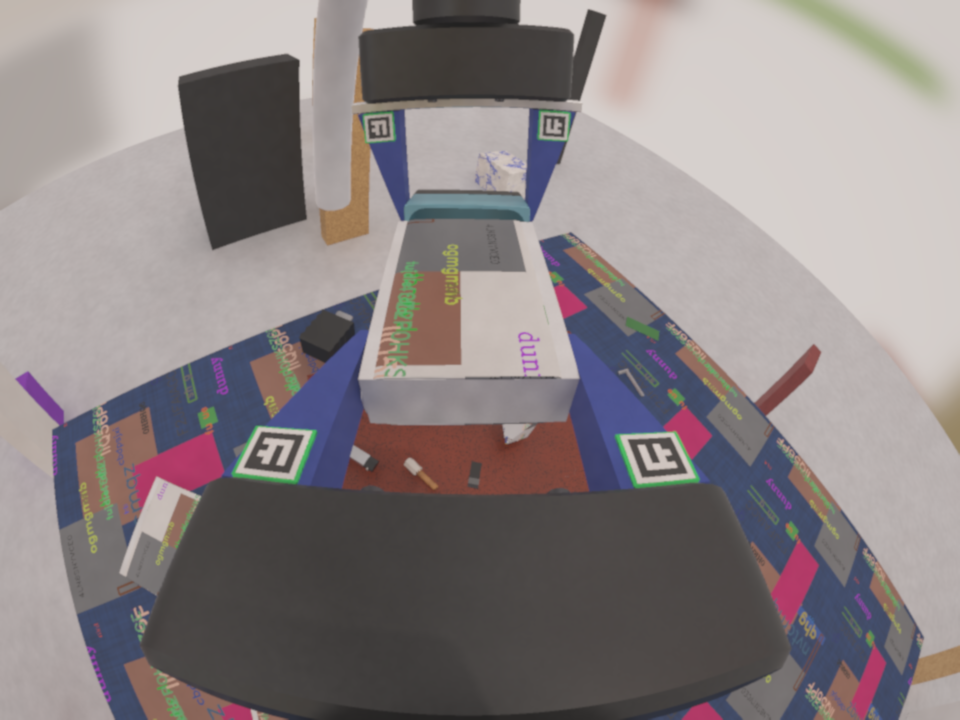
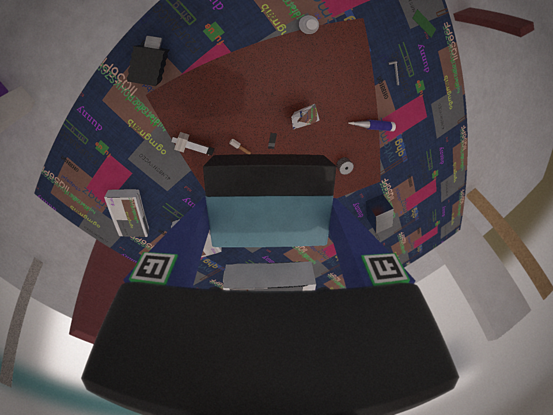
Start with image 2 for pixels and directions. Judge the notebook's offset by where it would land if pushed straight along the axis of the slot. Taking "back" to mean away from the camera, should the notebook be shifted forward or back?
back
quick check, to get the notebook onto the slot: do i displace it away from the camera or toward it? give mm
away from the camera, 3 mm
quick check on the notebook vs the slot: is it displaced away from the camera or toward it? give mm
toward the camera, 3 mm
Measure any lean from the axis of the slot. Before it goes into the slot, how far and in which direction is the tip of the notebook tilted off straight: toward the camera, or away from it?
12° toward the camera
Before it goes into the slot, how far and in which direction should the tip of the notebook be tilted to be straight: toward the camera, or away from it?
12° away from the camera
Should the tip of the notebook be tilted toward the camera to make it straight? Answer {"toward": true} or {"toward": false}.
{"toward": false}
